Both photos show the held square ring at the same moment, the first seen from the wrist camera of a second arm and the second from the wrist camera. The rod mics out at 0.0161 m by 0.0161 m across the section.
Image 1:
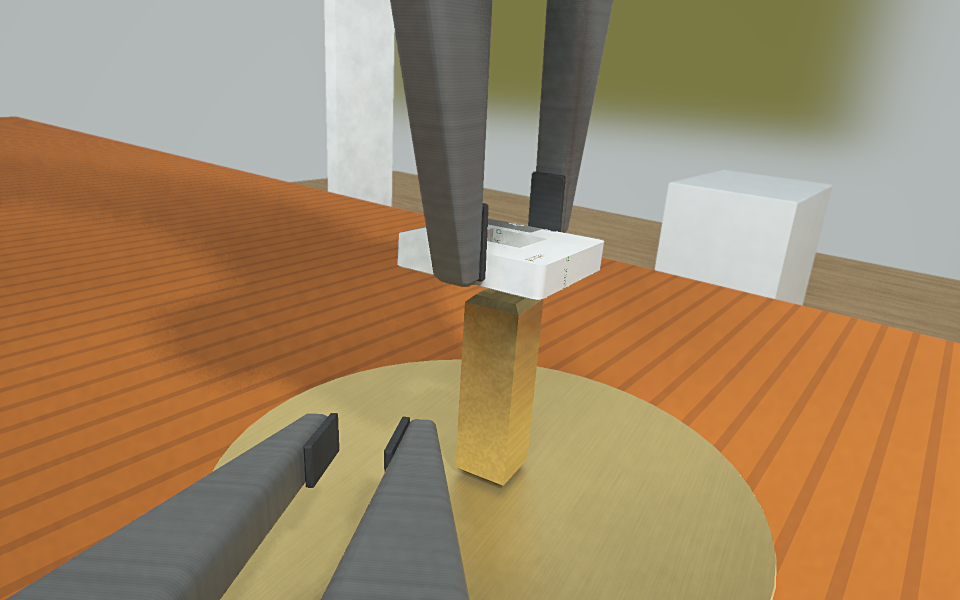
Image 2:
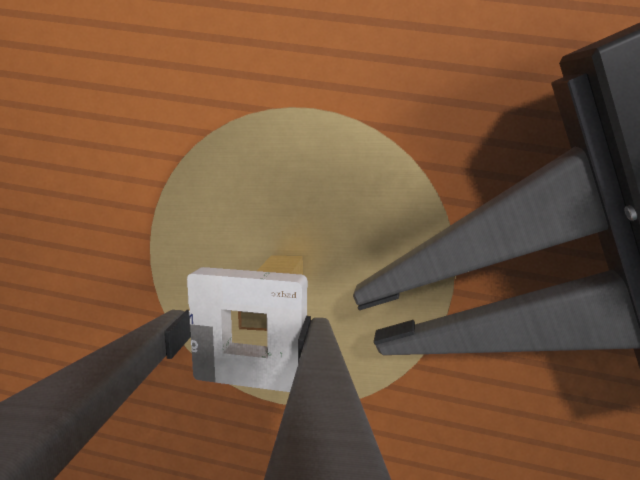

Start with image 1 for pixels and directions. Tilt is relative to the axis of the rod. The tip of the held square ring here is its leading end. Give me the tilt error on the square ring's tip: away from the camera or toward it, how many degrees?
Toward the camera, 3°

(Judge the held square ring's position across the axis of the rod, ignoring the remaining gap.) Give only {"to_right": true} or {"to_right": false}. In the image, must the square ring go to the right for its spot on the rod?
{"to_right": true}

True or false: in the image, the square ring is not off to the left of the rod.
False

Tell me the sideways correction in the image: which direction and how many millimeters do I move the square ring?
Right, 1.3 mm
